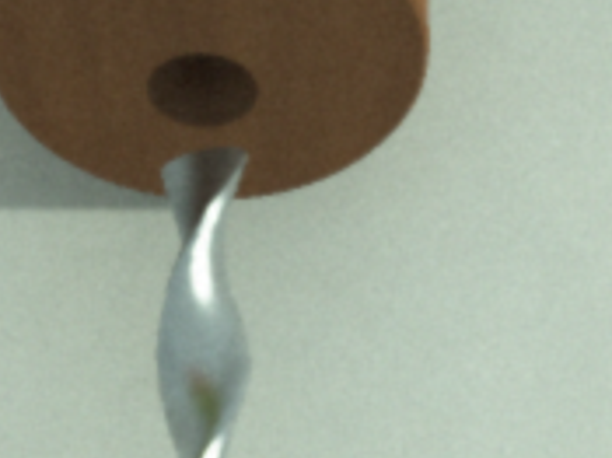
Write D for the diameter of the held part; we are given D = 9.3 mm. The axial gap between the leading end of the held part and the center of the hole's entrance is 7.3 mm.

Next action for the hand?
It's lined up and straight, so slide it straight in.
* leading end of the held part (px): [204, 163]
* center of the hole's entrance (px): [202, 92]
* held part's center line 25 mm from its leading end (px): [203, 413]
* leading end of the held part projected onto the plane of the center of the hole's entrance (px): [204, 92]
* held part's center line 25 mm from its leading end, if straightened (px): [203, 413]
